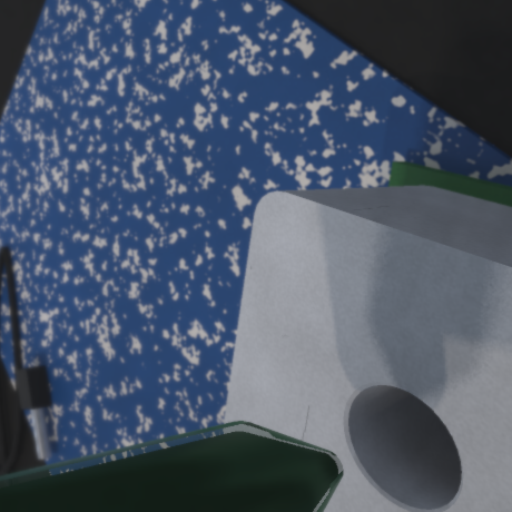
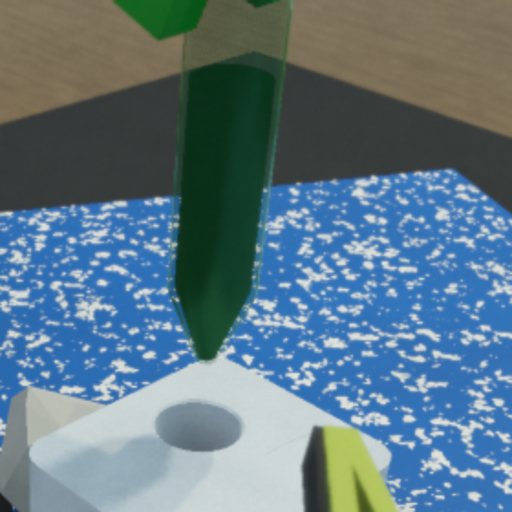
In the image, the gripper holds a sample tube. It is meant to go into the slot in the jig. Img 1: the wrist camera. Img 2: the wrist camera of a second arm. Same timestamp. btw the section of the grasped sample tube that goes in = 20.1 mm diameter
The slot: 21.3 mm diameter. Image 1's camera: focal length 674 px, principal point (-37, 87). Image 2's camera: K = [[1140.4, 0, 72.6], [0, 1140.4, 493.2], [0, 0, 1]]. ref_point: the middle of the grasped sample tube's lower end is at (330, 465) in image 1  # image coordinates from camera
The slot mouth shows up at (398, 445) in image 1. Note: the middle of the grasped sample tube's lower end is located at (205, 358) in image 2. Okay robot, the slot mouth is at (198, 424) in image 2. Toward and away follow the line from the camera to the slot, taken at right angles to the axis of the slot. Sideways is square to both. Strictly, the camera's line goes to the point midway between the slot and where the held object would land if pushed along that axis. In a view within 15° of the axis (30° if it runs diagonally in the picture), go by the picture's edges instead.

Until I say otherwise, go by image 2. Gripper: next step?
It's lined up and straight, so slide it straight in.
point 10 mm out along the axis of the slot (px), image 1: (364, 456)
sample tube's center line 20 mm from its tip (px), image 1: (249, 488)
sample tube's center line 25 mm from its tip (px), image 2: (215, 261)
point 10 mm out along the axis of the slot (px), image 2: (201, 390)
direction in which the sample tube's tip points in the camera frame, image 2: [-0.01, 0.78, 0.62]
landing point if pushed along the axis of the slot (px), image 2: (199, 424)
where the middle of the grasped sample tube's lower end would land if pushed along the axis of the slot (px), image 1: (396, 445)
